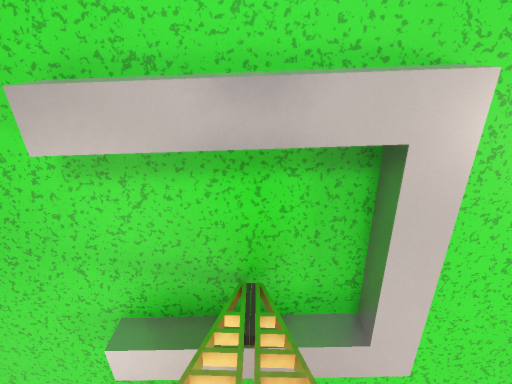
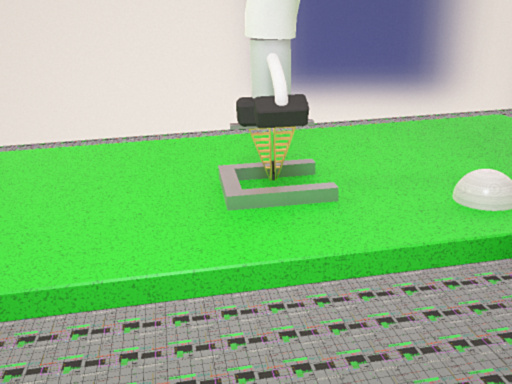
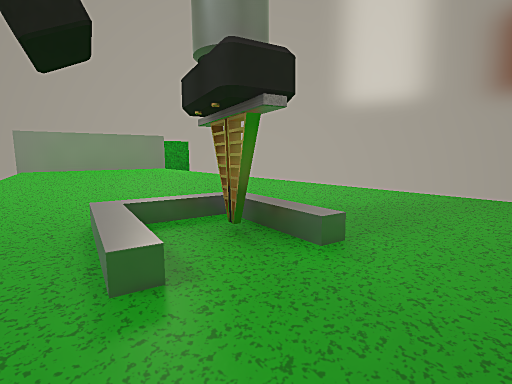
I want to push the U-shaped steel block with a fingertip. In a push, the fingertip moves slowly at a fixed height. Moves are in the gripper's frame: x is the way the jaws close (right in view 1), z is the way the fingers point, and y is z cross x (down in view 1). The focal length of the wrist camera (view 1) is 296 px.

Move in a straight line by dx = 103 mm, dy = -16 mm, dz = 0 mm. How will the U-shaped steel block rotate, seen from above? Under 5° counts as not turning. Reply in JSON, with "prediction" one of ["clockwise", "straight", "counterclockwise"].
{"prediction": "counterclockwise"}

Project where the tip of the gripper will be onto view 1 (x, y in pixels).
[500, 264]

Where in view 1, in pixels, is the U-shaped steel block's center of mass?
[292, 250]

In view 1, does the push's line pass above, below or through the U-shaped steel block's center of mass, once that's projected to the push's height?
Below it
